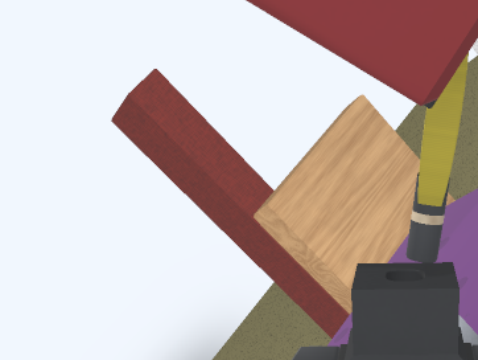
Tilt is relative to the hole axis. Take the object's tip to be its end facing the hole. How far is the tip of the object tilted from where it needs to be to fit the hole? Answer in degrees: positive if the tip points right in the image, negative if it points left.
-8°

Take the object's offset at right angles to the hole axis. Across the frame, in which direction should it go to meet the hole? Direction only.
left

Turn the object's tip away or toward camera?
toward

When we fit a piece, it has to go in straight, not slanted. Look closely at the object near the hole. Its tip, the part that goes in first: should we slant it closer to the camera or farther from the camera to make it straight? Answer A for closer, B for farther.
A

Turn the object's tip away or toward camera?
toward
